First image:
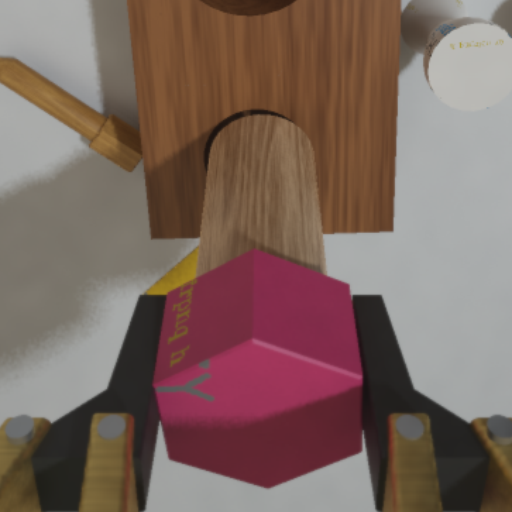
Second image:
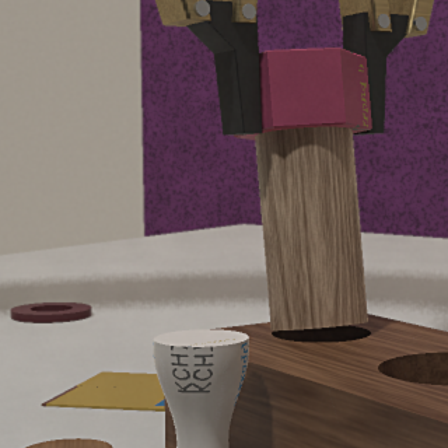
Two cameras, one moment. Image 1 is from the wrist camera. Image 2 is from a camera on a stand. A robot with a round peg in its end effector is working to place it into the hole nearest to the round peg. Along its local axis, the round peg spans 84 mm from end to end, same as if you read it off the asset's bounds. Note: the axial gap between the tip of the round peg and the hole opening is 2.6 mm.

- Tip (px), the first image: x=261, y=159
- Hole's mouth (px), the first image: x=256, y=158
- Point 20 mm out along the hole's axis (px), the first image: x=256, y=191
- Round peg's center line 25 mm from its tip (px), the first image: x=261, y=214
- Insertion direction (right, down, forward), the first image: [0.00, -0.34, 0.94]
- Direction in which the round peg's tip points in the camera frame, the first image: [0.00, -0.49, 0.87]
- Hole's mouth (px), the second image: x=321, y=333
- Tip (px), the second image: x=319, y=325
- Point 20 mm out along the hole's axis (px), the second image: x=321, y=270
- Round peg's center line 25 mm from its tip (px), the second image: x=313, y=247
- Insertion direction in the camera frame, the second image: [-0.02, 0.99, 0.13]
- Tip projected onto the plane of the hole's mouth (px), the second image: x=319, y=334
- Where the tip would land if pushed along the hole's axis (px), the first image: x=261, y=155
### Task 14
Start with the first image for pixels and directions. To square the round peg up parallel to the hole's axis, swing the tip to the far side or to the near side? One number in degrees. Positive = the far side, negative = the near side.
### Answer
9
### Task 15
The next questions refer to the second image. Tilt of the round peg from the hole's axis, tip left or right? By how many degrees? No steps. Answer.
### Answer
5° right
